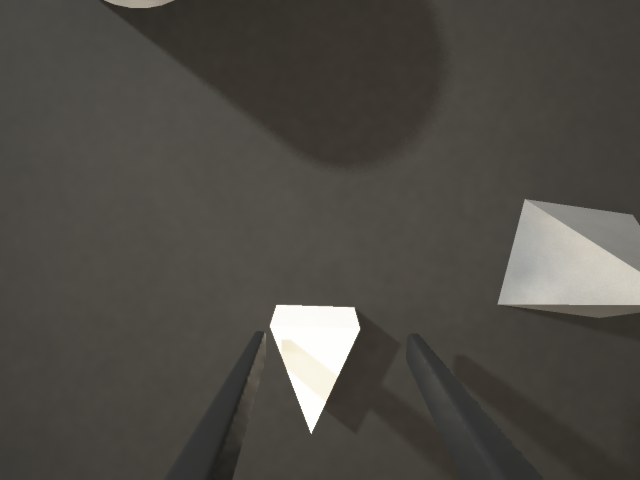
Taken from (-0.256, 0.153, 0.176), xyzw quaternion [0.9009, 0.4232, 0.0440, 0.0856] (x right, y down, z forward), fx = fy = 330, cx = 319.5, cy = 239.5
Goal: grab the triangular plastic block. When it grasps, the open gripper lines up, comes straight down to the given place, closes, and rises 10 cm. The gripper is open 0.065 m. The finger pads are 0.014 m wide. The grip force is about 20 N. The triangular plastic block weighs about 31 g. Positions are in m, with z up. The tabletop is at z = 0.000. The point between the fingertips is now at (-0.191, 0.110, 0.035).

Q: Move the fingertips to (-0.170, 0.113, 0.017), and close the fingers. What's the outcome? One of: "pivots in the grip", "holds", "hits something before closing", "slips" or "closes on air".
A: hits something before closing
